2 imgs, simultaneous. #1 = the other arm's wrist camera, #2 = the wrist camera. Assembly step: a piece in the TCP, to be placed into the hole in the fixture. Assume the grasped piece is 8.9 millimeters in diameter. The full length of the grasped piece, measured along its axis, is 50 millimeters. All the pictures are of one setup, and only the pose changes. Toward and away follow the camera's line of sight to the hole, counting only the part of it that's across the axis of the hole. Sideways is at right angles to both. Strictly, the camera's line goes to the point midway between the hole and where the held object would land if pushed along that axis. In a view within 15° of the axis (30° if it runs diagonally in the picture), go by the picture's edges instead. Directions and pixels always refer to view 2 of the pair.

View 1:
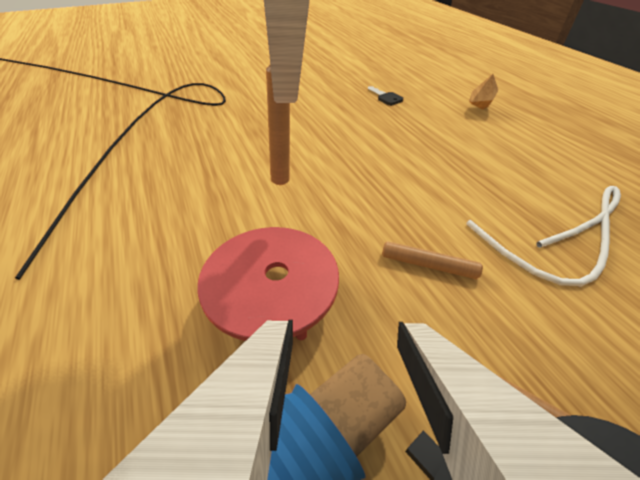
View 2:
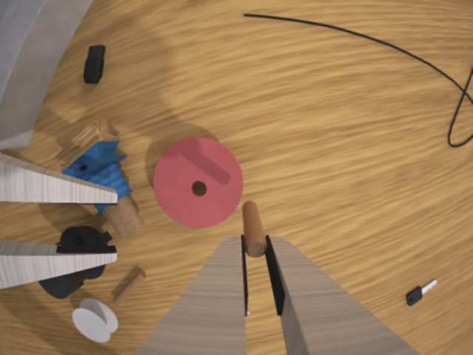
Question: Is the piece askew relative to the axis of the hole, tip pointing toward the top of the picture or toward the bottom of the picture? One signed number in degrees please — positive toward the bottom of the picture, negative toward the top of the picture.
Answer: -3.5
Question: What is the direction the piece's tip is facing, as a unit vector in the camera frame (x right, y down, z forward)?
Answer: [0.00, -0.21, 0.98]

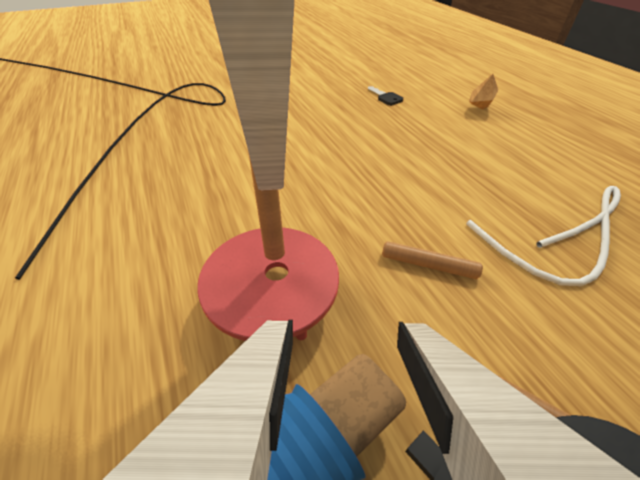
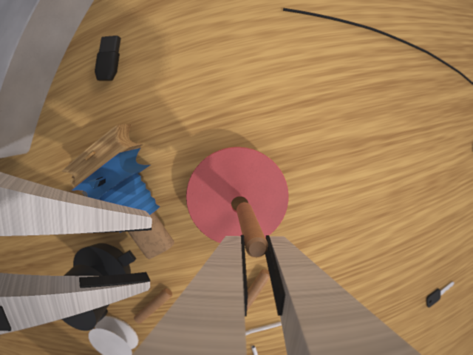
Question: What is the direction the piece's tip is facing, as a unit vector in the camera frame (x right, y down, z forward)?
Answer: [-0.07, -0.19, 0.98]

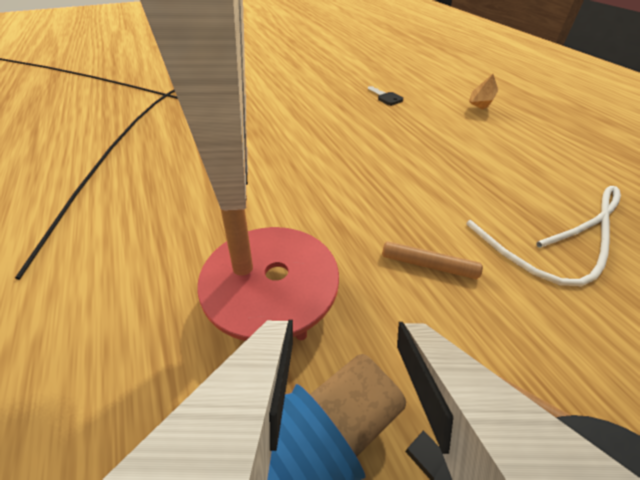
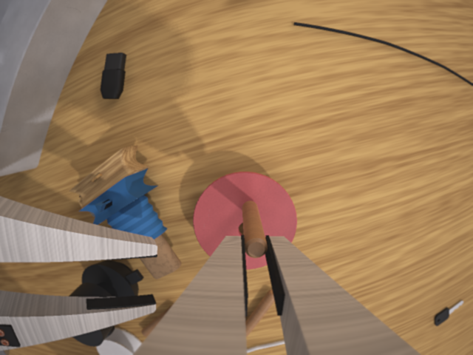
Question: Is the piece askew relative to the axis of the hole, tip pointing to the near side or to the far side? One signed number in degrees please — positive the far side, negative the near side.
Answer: -1.8
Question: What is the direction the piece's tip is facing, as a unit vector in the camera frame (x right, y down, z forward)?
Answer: [0.00, -0.21, 0.98]

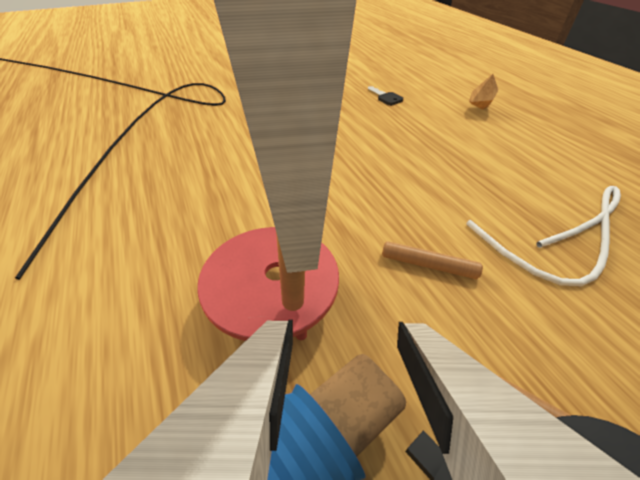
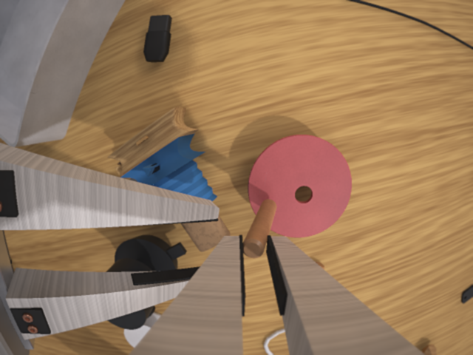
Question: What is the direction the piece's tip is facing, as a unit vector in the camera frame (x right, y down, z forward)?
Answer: [0.25, -0.24, 0.94]

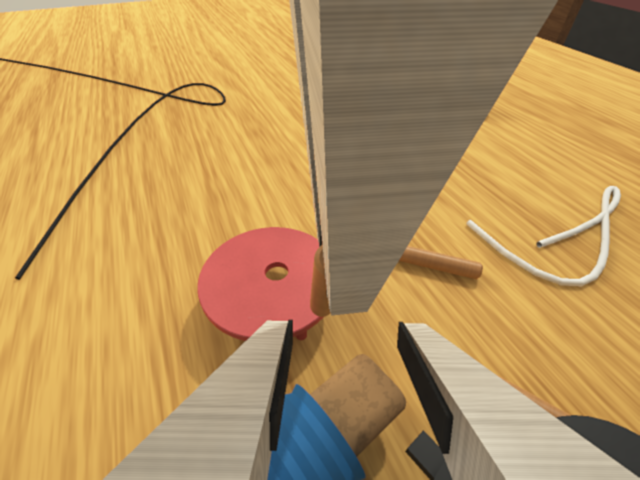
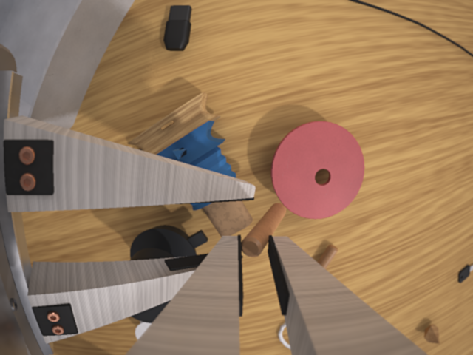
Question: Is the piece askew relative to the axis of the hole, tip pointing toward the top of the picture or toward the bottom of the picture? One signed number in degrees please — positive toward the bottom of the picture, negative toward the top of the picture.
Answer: 0.7
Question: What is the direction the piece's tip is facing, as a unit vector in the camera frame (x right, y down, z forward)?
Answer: [0.37, -0.18, 0.91]

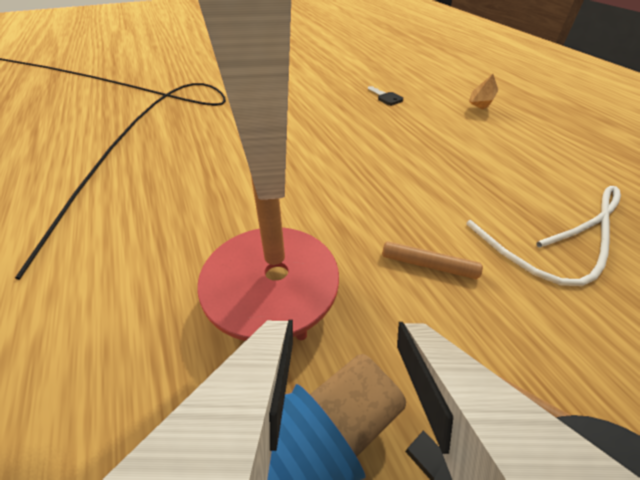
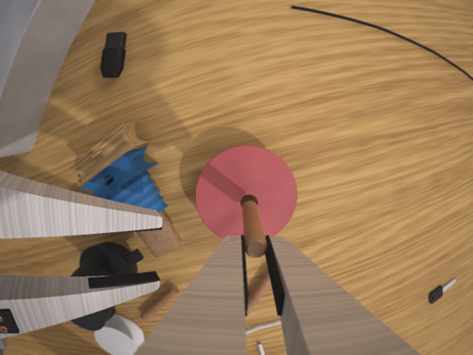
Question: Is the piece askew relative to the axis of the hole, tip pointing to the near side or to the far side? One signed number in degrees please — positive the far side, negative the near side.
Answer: 0.0
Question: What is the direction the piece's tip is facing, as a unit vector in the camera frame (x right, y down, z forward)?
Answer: [0.00, -0.21, 0.98]
